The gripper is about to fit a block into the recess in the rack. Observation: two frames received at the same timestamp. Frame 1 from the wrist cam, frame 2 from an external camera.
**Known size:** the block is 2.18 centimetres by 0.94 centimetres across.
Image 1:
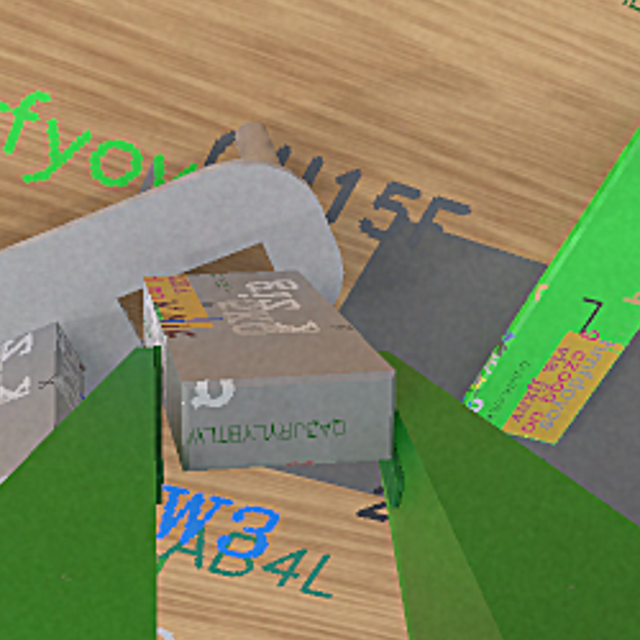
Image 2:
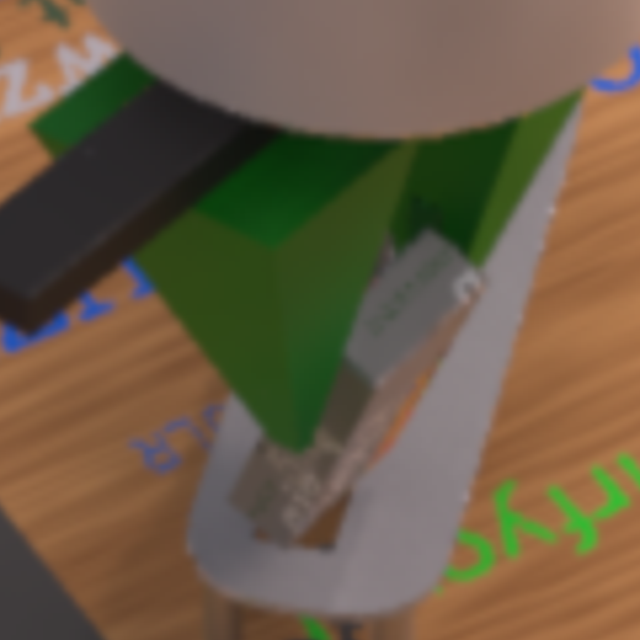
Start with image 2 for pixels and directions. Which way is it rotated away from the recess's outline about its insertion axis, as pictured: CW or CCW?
CW
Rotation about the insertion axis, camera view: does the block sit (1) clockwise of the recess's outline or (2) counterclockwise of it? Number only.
1
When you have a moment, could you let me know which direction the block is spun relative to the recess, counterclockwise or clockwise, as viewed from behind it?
Clockwise
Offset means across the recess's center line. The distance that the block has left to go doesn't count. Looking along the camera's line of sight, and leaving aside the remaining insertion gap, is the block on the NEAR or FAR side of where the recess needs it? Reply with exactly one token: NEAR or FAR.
NEAR
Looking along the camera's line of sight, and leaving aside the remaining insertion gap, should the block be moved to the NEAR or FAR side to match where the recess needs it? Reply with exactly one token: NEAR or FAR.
FAR
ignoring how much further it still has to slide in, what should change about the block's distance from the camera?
make it farther
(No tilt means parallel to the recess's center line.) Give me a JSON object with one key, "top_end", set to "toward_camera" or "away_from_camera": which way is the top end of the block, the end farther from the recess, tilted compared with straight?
{"top_end": "toward_camera"}
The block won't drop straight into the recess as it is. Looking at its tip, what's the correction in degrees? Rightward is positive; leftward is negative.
+15°
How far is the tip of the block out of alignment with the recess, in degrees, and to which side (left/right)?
15 degrees, left
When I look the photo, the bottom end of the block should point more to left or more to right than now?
right
